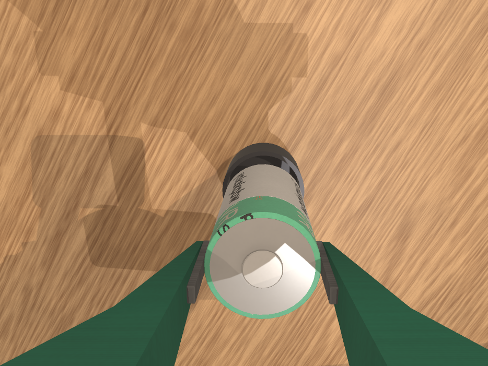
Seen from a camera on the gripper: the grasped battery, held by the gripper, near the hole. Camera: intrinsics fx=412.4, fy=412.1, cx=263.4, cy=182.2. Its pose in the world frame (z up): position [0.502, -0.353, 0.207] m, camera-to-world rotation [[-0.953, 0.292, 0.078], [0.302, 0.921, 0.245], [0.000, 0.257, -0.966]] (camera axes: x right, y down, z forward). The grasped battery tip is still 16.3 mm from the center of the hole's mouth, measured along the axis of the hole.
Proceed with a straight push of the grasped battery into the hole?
Yes. It's lined up and straight, so push it straight in.
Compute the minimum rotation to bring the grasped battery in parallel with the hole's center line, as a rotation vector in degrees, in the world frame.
[0, 0, 0]
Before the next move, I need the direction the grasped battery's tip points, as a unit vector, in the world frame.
[0.00, 0.00, -1.00]
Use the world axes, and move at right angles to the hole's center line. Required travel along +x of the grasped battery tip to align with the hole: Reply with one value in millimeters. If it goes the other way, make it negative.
0.0
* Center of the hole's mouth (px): [263, 191]
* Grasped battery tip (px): [263, 202]
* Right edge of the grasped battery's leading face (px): [302, 202]
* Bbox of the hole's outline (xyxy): [226, 155, 300, 226]
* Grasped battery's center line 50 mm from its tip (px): [262, 251]
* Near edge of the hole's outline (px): [263, 155]
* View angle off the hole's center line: 16°
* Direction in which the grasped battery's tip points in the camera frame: [0.00, -0.26, 0.97]
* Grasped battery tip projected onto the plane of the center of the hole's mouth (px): [263, 191]
